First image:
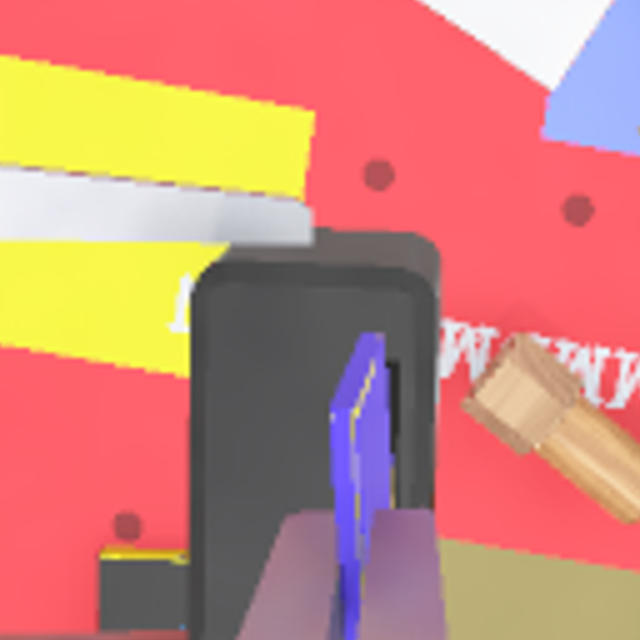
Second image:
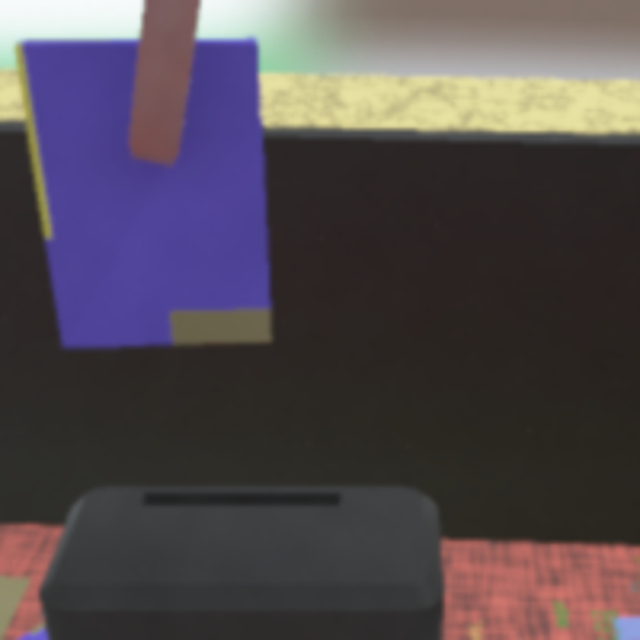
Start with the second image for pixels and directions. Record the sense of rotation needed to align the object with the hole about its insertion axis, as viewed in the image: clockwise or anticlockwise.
clockwise
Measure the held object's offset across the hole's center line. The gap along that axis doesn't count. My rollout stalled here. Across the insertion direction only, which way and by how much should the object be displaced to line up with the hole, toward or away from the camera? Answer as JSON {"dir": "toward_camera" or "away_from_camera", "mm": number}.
{"dir": "toward_camera", "mm": 2}
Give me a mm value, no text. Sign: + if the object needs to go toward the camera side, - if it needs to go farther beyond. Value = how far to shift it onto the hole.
2
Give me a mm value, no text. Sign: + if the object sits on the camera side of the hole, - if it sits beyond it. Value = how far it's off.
-2
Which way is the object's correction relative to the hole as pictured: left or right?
Right
